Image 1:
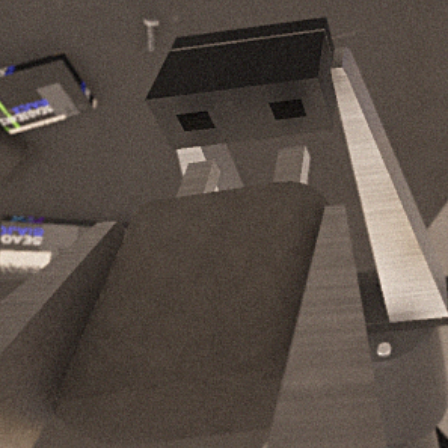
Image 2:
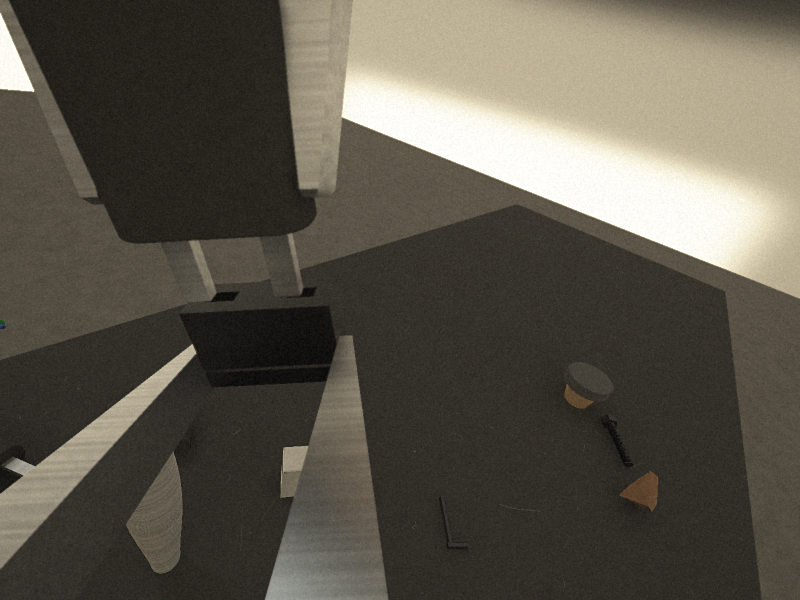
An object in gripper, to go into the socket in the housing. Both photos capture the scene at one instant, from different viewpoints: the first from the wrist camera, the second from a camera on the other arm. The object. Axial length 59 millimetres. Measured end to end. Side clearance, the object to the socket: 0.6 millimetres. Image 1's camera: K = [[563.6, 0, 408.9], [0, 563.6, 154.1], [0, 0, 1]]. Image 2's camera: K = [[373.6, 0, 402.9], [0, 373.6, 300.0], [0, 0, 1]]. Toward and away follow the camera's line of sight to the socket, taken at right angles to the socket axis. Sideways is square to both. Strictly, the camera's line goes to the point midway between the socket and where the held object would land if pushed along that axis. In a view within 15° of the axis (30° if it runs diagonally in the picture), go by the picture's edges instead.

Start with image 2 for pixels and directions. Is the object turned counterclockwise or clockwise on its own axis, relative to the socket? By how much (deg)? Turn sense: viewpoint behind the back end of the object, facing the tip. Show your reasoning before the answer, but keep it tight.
Across its tip, its midline runs from x=188, y=299 to x=302, y=293
Matched to the socket, that would run from x=189, y=298 to x=301, y=293
So it's rolled about 2° counterclockwise
Final answer: 2° counterclockwise
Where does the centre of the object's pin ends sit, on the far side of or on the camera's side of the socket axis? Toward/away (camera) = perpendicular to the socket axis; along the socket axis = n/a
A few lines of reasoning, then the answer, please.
Image 2: tip at x=245, y=296, socket at x=262, y=294
Image 1: tip at x=249, y=159, socket at x=241, y=115
Let g be the gap along the axis, d the offset away from image 2's camera, and s the offset to the right in image 2
s ≈ -4.1 mm
In image 2 it looks 0.5 mm out along the axis: 0.88 g + 0.47 d + 0.01 s = 0.5
In image 1 it looks 4.4 mm across the axis (right is positive): -0.82 d + 0.57 s = 4.4
Solving: g = 5.0 mm, d = -8.2 mm
Final answer: camera's side
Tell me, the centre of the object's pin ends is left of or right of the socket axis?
left
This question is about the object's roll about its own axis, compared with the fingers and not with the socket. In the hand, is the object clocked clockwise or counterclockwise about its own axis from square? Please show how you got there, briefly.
Across its tip, its midline runs from x=188, y=299 to x=302, y=293
Square in the fingers, that would run from x=191, y=297 to x=301, y=295
So it's rolled about 5° counterclockwise
Final answer: counterclockwise
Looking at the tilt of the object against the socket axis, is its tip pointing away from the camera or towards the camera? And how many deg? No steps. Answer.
0°
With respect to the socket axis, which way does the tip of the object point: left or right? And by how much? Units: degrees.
1° left
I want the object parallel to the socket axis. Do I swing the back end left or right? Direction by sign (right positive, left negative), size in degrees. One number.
-1
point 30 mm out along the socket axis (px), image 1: x=213, y=213
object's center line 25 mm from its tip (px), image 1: x=229, y=242
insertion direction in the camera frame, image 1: [-0.04, -0.68, 0.73]
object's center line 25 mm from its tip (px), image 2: x=215, y=197
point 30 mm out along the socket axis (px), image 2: x=231, y=186
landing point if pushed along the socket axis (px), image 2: x=251, y=312
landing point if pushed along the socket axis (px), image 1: x=253, y=144
